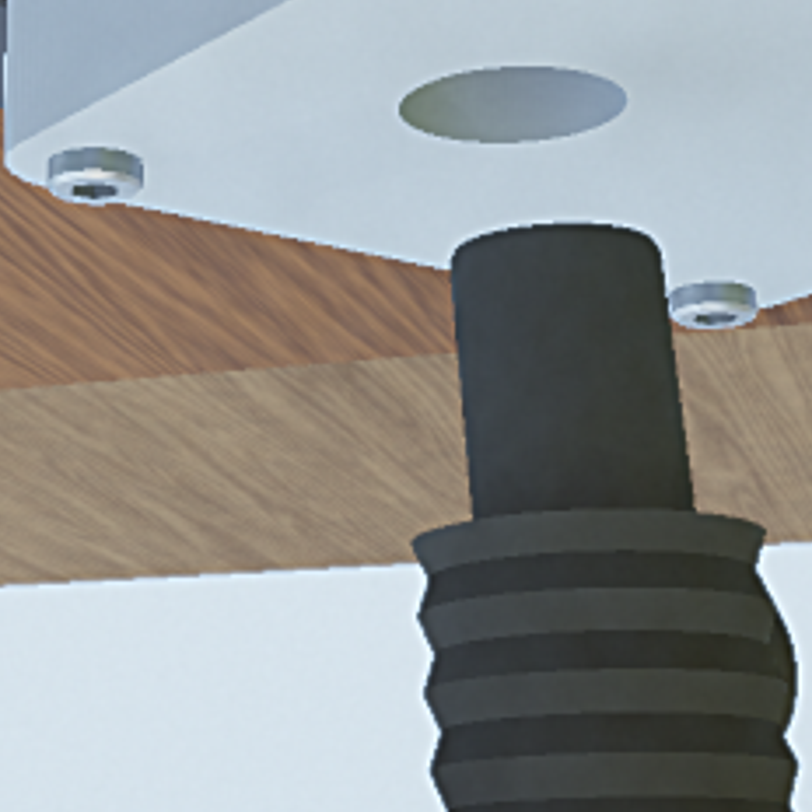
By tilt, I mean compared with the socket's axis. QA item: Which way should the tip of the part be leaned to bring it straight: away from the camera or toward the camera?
The tip should be leaned 2° away from the camera.

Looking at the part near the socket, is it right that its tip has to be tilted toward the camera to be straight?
No

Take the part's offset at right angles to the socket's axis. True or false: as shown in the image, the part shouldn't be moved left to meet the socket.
False

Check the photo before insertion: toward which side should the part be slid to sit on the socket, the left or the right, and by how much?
The left, 1.4 mm
